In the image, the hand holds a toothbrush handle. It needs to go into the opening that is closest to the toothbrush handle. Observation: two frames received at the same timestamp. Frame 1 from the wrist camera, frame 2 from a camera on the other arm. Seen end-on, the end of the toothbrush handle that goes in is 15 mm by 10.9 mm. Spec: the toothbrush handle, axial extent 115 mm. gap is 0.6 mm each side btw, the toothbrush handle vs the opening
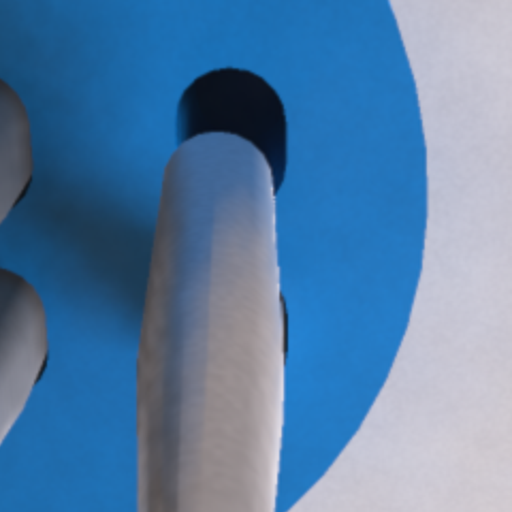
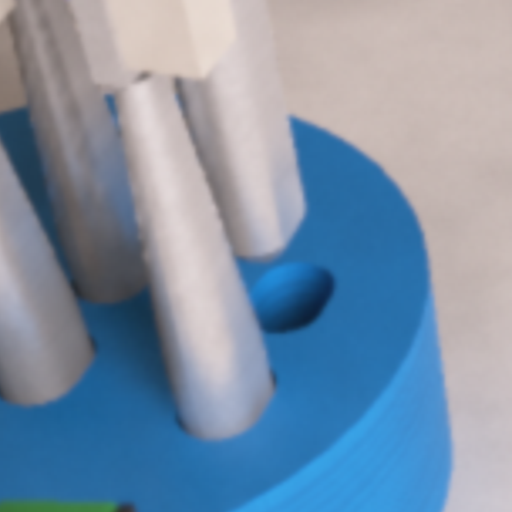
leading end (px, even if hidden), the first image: [218, 192]
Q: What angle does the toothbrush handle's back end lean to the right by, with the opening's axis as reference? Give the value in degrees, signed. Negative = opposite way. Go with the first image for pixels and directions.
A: 2
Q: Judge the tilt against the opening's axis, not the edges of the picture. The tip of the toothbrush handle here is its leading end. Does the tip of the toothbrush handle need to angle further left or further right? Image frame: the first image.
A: Further right
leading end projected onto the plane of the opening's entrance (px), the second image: [278, 304]
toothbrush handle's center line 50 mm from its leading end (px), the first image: [208, 426]
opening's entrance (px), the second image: [289, 297]
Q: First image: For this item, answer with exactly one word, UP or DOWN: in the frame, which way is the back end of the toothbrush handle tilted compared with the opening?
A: DOWN
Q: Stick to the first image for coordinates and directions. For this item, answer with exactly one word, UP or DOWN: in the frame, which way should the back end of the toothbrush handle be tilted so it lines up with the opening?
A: UP
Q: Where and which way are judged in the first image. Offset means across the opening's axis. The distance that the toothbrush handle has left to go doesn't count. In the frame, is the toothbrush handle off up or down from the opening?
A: down
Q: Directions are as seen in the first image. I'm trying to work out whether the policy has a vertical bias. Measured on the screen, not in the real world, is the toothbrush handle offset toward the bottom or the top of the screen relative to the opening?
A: Bottom
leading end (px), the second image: [264, 241]
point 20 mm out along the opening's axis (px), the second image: [266, 190]
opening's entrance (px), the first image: [230, 143]
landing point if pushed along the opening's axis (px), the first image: [223, 161]
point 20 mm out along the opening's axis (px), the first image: [221, 195]
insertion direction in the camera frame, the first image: [0.03, -0.43, 0.90]
